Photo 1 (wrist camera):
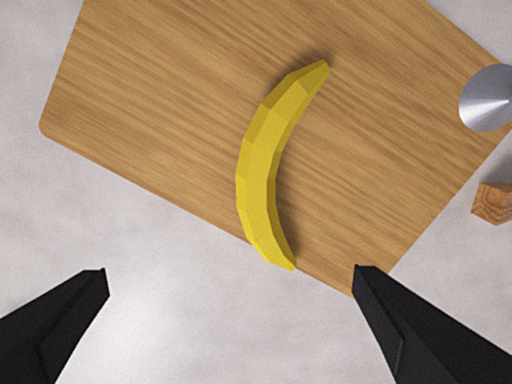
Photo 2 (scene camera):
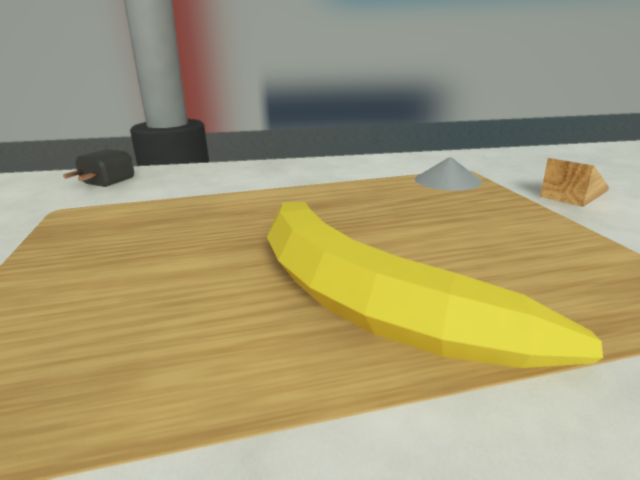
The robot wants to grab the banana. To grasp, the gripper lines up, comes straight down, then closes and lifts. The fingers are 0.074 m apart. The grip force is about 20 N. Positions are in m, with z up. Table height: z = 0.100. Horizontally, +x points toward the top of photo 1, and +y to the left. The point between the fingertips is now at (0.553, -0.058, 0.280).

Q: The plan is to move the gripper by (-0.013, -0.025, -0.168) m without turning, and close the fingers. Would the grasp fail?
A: No.

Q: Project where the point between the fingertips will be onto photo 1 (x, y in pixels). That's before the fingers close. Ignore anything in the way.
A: (271, 175)

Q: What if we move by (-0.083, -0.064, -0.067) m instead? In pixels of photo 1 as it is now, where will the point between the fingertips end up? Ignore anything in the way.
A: (345, 327)
